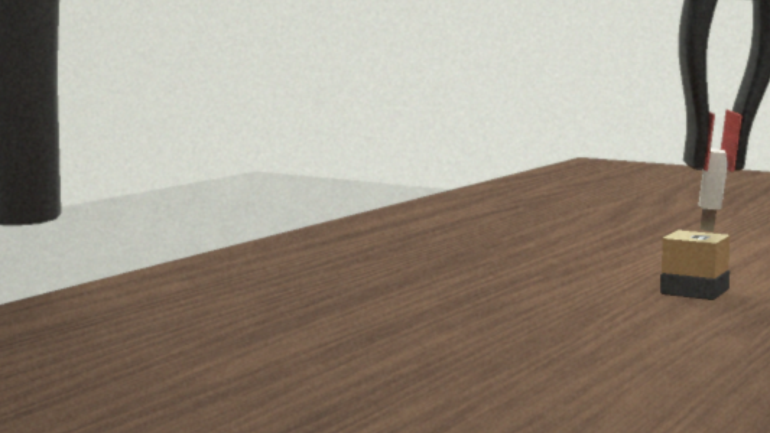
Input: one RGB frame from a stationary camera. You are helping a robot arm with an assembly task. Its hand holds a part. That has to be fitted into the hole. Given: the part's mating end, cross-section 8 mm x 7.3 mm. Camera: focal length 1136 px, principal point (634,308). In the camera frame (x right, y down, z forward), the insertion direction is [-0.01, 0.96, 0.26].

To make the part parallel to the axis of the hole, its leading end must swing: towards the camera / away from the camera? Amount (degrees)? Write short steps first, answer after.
If it were straight, the part would be seen about 79° from end-on
It's seen about 76° from end-on
Its rear end leans 79 - 76 = 3° towards the camera, so its leading end points away from the camera
Answer: 3 degrees towards

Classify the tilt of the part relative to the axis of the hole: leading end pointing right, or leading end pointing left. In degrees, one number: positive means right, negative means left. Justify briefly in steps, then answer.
Leading end at (706,229)
30 mm back along its center line: (714,172)
If it were straight, that would be at (708,171)
The difference has a component of 5.9 px right
At about 1.95 px/mm, that's 5.9 / 1.95 = 3.0 mm
Its rear end leans asin(3.0 / 30) = 6° that way, so its leading end points left
Answer: -6

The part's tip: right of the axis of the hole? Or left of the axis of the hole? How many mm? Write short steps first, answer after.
Leading end at (706,229), hole at (700,237)
Gap along the axis ≈ 2.8 mm
Pushed straight in, it lands at (706,234)
Its miss has a component of 6.6 px right
Scale that way ≈ 1.93 px/mm
Offset = 6.6 / 1.93 = 3.4 mm
Answer: 3.4 mm right
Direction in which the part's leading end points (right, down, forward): [-0.11, 0.94, 0.32]
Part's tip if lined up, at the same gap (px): (700,231)
